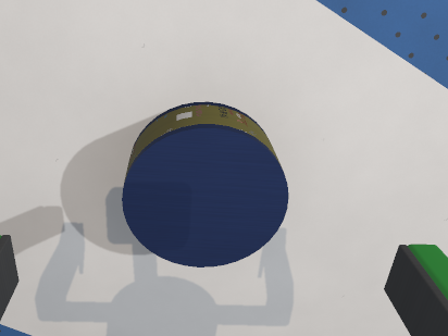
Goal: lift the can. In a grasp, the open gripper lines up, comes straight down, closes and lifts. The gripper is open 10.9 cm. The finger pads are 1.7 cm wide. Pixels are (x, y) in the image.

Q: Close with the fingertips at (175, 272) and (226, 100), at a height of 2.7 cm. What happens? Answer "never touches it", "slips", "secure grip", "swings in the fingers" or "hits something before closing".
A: secure grip
